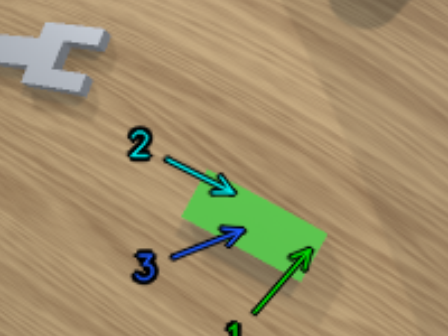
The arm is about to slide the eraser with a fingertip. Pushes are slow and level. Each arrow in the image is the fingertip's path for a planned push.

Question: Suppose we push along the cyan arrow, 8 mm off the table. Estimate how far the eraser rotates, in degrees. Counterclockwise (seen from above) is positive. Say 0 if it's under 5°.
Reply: -15
